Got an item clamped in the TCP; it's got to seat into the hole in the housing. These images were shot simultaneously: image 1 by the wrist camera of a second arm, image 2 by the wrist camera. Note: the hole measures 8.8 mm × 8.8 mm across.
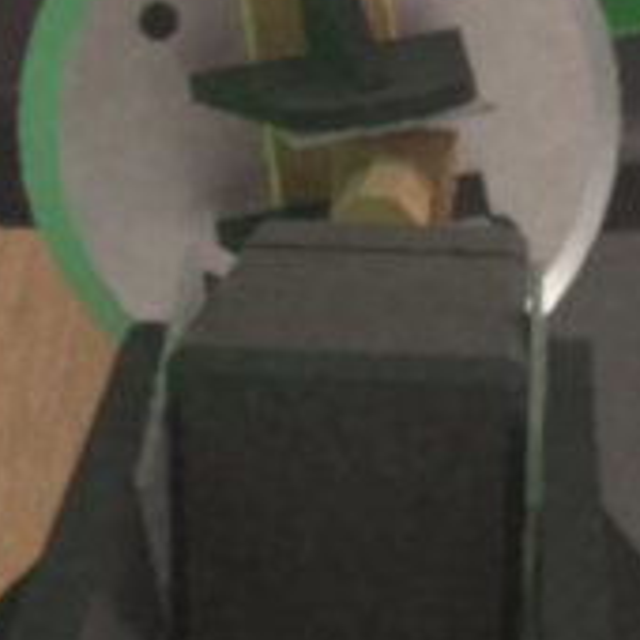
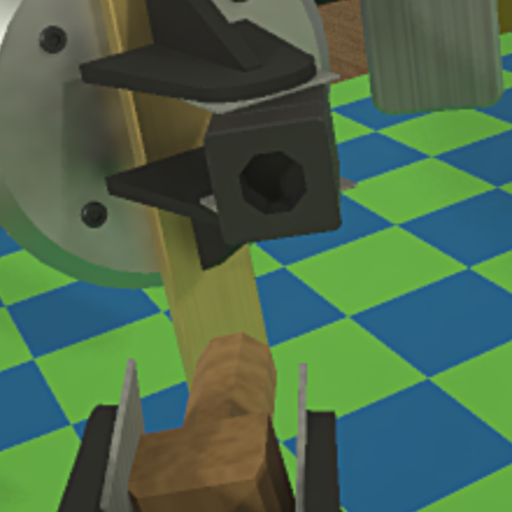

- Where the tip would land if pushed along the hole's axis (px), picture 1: (317, 389)
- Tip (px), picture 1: (374, 239)
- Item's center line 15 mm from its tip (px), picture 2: (224, 449)
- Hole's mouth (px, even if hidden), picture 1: (389, 353)
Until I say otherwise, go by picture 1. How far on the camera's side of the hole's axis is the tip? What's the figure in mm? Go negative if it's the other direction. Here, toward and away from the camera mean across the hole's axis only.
-4
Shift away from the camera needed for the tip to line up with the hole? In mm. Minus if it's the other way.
-4
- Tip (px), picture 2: (237, 367)
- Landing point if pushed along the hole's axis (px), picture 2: (260, 216)
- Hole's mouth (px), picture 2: (272, 183)
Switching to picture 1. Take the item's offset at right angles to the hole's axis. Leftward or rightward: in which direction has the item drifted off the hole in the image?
Leftward
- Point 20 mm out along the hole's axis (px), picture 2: (265, 240)
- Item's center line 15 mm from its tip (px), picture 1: (387, 203)
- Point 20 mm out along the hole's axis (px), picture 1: (410, 274)
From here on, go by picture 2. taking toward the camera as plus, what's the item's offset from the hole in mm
-5 mm
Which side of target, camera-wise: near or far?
Far.
